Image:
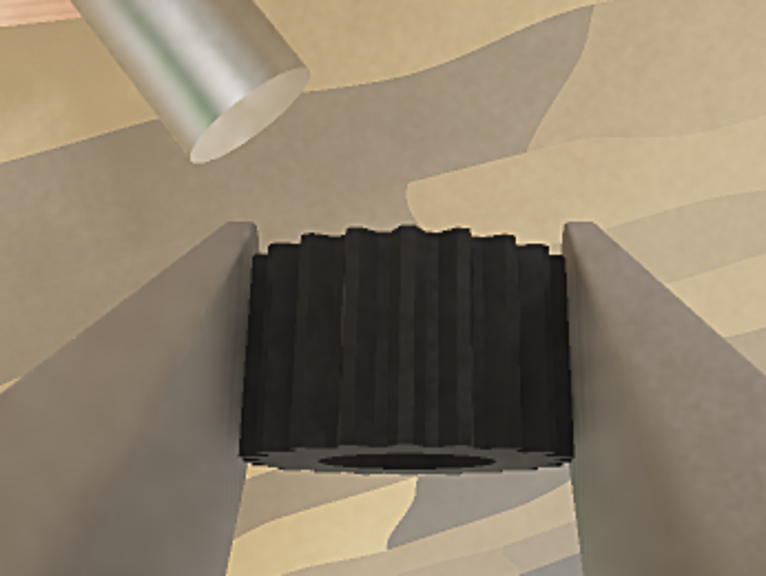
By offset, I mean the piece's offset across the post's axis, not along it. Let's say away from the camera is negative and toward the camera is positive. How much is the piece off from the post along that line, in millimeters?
-7 mm
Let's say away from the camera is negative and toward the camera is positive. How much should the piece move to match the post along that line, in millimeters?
+7 mm
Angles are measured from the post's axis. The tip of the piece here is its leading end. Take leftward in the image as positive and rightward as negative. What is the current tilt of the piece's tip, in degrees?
-38°
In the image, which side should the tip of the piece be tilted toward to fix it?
Left
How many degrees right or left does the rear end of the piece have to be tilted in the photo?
38° right.
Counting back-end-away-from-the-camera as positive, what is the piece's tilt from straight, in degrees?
-13 degrees
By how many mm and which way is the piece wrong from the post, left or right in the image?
3 mm right
